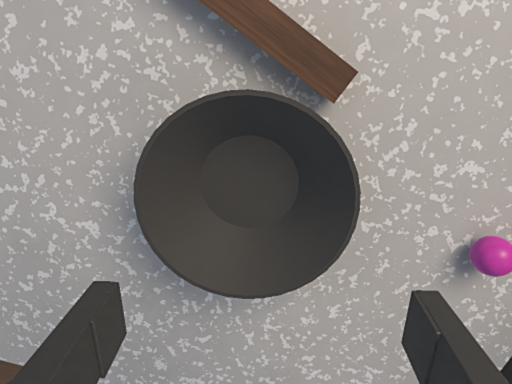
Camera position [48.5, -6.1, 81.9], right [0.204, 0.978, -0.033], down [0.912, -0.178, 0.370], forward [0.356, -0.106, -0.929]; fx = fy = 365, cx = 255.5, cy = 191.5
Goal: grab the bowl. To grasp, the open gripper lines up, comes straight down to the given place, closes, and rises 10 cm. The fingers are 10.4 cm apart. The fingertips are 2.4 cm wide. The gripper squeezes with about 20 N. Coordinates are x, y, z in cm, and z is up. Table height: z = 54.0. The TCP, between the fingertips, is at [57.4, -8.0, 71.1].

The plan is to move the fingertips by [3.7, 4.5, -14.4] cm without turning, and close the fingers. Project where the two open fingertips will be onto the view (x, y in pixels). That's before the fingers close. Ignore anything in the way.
[264, 212] and [402, 215]

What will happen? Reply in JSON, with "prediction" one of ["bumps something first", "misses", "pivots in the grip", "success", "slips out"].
{"prediction": "pivots in the grip"}

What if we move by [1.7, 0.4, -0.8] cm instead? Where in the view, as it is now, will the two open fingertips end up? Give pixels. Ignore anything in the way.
[154, 326] and [412, 334]

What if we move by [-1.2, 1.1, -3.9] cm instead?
[169, 227] and [399, 233]
